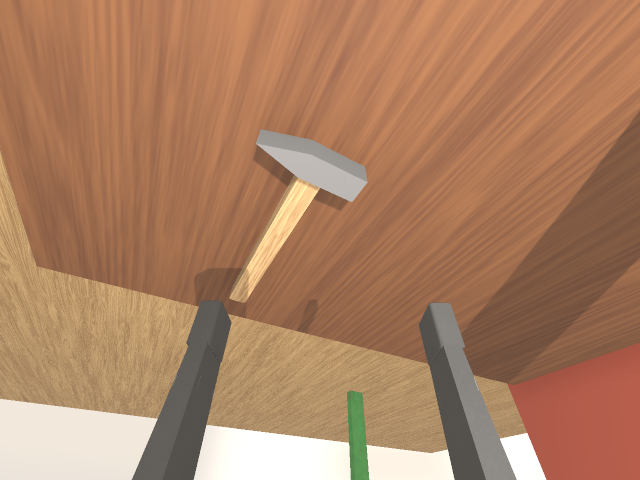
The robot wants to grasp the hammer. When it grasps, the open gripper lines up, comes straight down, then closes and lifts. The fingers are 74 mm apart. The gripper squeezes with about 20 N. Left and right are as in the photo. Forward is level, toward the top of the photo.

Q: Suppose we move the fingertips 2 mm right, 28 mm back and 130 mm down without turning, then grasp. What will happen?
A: It's held firmly, and lifts cleanly.
